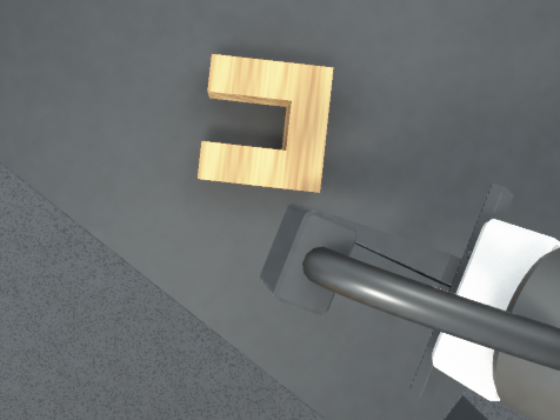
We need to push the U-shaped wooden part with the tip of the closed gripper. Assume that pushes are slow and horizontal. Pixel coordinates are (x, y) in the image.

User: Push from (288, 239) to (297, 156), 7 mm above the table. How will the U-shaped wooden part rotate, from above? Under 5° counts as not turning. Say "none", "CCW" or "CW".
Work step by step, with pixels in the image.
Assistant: In the image, it goes mostly up.
The center of mass is at (270, 126).
The push's line passes right of the center of mass.
Pushing up, right of the center of mass, turns it counterclockwise.
Answer: CCW
